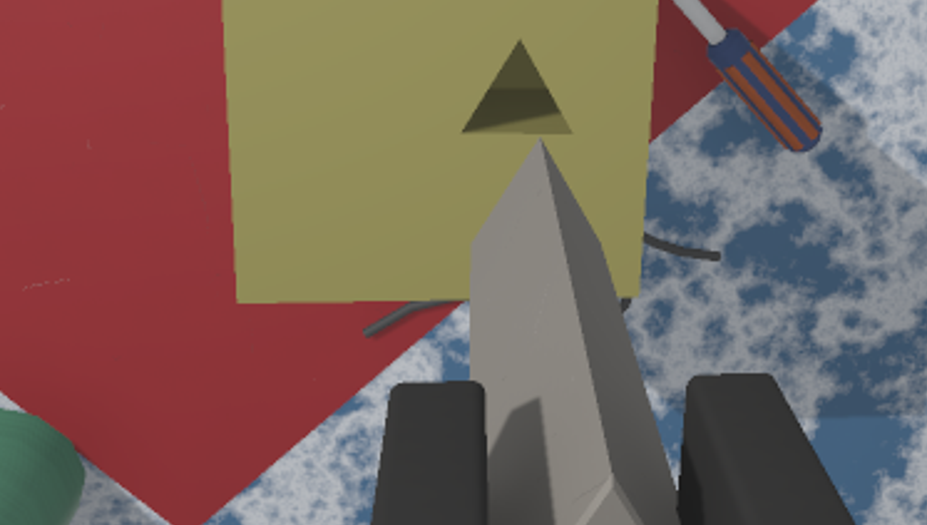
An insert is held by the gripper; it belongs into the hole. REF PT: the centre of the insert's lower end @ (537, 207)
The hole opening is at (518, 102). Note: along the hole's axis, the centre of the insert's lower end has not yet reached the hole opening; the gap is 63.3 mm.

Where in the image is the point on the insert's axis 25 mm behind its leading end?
(549, 282)
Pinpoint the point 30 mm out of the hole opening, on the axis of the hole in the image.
(525, 146)
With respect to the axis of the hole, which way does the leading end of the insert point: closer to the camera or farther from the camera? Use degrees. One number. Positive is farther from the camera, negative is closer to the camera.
0
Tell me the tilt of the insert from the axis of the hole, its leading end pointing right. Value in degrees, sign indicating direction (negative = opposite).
0
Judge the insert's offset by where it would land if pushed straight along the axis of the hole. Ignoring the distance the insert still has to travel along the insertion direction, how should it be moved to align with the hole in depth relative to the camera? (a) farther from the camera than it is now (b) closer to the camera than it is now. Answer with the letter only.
a
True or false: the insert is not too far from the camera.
True
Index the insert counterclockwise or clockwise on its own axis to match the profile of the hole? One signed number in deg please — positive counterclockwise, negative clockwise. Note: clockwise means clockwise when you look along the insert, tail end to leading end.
0
